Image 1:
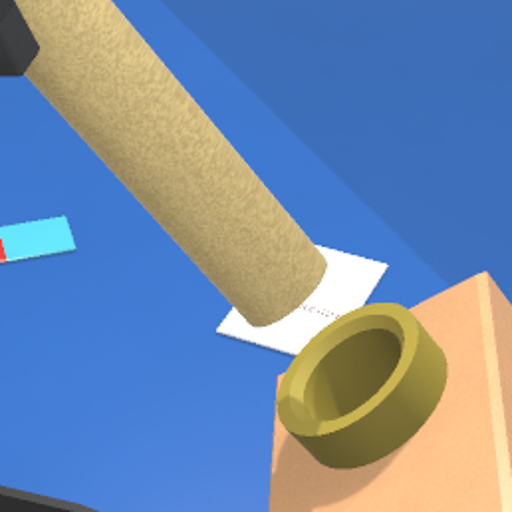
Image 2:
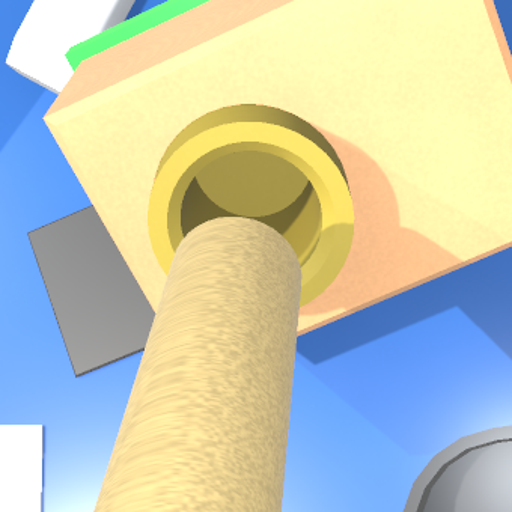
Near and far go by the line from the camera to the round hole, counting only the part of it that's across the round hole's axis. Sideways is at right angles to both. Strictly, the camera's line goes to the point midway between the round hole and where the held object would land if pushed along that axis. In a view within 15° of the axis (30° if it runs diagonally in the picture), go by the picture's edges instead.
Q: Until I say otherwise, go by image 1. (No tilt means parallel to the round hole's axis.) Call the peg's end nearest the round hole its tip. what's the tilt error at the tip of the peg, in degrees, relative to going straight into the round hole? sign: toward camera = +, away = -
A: +6°

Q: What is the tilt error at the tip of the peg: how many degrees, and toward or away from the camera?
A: 6° toward the camera

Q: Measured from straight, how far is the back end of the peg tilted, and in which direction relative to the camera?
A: 6°, away from the camera

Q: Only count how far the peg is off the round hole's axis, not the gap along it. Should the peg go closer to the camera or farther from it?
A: Closer

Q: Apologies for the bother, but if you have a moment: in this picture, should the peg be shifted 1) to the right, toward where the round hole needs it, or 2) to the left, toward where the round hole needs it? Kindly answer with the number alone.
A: 2
